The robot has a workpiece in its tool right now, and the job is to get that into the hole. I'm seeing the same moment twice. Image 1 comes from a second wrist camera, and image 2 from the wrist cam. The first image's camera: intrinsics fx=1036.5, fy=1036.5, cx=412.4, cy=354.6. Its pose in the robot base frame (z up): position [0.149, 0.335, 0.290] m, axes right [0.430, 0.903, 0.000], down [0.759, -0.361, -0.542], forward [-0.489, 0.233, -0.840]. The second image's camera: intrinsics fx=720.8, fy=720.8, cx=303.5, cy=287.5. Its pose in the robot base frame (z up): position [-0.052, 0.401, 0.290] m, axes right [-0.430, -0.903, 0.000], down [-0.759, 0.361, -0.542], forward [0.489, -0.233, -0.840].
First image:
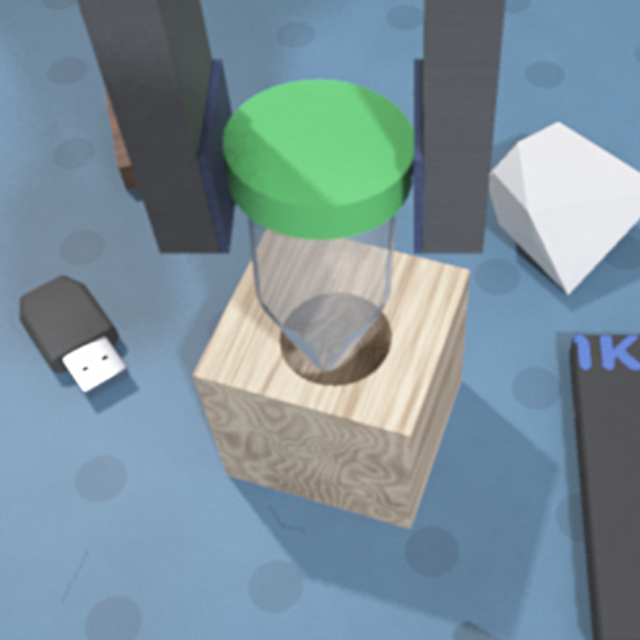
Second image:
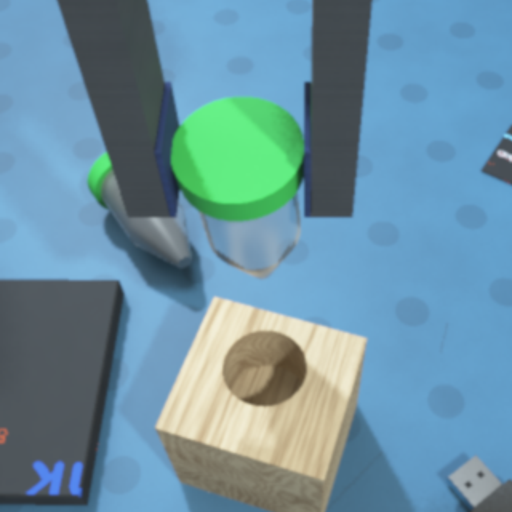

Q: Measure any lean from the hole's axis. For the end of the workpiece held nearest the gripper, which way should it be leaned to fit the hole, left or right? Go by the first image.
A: left
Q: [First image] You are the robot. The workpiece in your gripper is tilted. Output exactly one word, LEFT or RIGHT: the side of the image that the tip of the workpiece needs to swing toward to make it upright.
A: RIGHT
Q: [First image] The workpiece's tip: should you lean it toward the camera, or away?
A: away
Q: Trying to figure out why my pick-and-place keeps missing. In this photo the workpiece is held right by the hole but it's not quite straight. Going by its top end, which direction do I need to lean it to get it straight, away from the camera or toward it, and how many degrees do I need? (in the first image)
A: Toward the camera, 5°
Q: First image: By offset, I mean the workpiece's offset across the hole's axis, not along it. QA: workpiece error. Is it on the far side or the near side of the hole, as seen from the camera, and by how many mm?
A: Near side, 18.2 mm
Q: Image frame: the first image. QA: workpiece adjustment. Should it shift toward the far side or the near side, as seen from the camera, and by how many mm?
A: Far side, 18.2 mm
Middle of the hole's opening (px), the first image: x=335, y=338
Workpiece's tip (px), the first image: x=325, y=358
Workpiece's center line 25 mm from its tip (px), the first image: x=323, y=264
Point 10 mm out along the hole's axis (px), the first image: x=332, y=310
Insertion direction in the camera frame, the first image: [0.00, 0.54, 0.84]
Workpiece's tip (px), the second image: x=262, y=269
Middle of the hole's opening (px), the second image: x=264, y=367
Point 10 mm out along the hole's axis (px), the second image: x=263, y=350
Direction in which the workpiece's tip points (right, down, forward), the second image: [0.05, 0.46, 0.88]
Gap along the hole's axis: 20.9 mm
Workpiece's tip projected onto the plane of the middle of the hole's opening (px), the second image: x=265, y=310
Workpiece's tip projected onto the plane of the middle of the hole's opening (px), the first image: x=333, y=415
